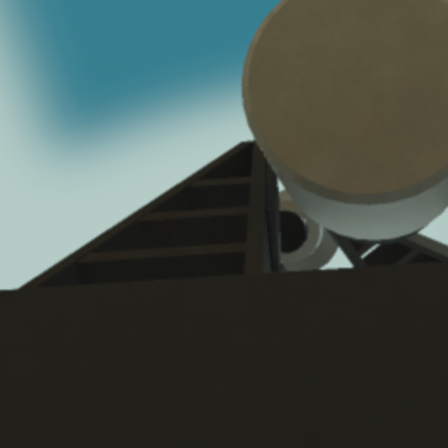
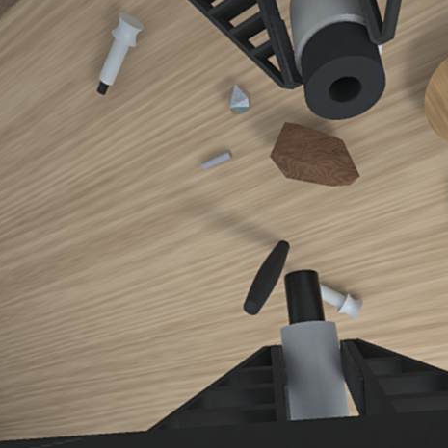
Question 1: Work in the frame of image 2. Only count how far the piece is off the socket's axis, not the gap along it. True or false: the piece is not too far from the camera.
False

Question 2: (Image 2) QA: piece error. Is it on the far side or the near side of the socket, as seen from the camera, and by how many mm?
Far side, 8 mm

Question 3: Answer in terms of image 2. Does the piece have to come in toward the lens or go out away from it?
in

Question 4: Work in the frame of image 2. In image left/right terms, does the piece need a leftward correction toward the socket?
No

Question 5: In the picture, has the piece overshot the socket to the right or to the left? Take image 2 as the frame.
It has overshot to the left.

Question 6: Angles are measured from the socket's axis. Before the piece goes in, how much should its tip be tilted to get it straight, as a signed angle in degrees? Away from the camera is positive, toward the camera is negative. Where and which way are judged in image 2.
+9.3°

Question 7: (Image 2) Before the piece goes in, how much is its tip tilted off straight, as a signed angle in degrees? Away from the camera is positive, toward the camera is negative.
-9.3°

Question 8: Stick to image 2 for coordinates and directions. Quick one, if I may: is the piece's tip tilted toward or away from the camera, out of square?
Toward
